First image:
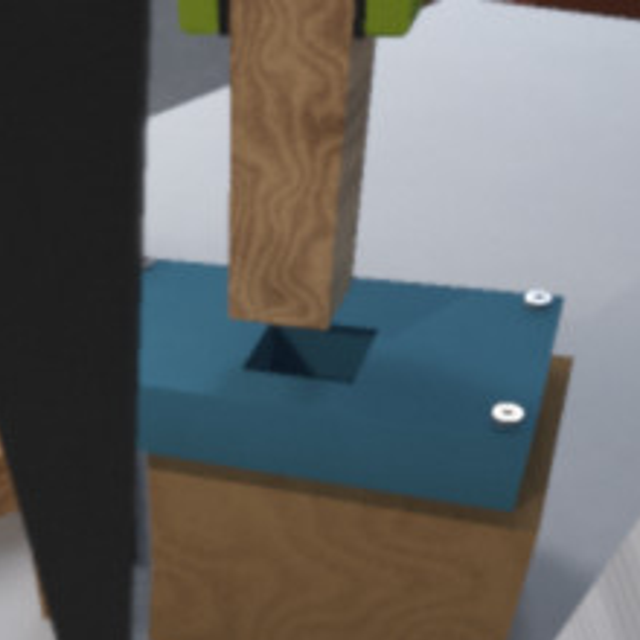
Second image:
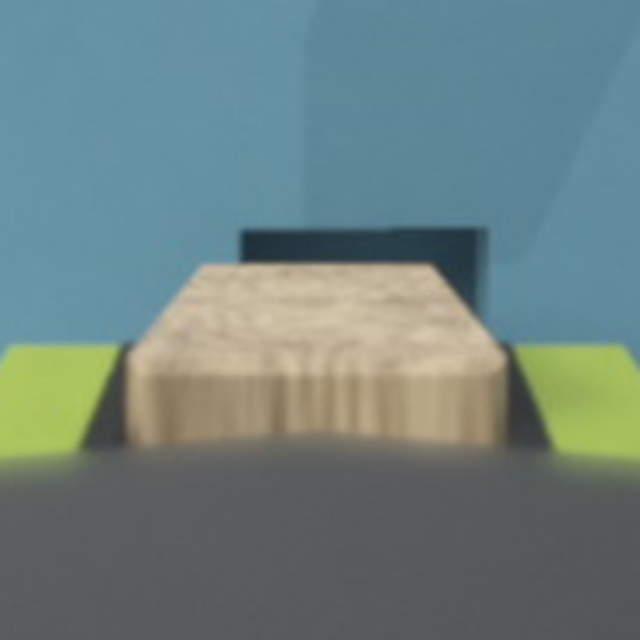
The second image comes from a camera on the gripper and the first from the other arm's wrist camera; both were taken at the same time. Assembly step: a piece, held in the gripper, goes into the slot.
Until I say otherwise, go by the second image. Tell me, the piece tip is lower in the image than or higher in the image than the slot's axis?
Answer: Lower
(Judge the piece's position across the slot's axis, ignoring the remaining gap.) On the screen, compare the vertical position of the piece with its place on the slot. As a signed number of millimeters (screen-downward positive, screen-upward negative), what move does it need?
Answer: -1.2 mm
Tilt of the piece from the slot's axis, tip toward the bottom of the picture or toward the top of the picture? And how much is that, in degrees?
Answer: 0°
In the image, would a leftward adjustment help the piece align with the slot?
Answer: No
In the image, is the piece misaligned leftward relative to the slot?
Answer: Yes
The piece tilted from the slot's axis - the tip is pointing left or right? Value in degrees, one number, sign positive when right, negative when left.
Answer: 0
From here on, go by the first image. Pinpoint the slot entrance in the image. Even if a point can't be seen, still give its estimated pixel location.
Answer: (310, 349)
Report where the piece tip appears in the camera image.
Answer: (290, 303)
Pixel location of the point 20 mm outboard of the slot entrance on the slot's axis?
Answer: (317, 258)
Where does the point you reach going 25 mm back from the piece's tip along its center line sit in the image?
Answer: (297, 179)
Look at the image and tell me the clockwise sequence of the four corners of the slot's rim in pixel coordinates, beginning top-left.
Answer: (272, 317), (378, 329), (353, 384), (240, 369)
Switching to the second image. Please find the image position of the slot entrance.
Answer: (364, 352)
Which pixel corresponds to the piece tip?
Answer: (316, 377)
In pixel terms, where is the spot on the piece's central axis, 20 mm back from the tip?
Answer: (316, 408)
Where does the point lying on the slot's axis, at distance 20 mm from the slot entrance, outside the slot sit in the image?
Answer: (370, 378)
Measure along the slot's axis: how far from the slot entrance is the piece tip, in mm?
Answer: 10.3 mm
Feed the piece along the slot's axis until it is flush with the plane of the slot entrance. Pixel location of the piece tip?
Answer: (316, 364)
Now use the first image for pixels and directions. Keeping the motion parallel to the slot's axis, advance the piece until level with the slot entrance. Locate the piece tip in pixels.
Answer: (288, 348)
